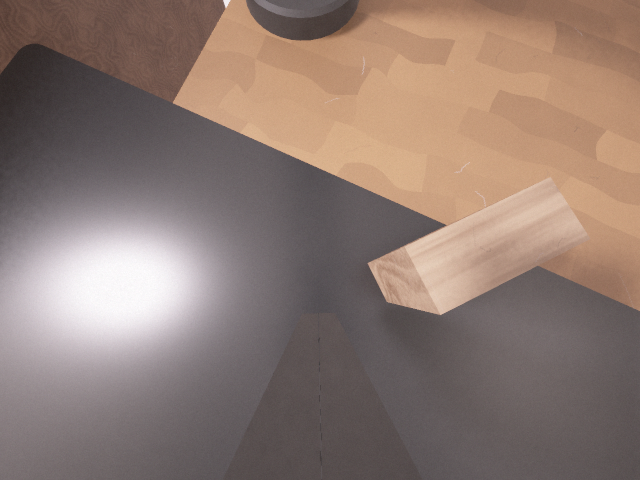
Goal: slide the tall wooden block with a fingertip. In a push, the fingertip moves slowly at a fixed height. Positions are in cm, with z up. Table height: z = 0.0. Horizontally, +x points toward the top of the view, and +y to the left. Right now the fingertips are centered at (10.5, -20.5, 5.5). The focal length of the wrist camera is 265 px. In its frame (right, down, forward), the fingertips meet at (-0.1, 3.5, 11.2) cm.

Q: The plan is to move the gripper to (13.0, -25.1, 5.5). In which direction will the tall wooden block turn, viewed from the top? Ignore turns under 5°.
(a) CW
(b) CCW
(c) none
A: c

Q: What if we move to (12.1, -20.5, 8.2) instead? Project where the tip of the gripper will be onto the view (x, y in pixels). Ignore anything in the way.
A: (318, 284)

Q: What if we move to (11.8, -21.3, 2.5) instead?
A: (333, 291)
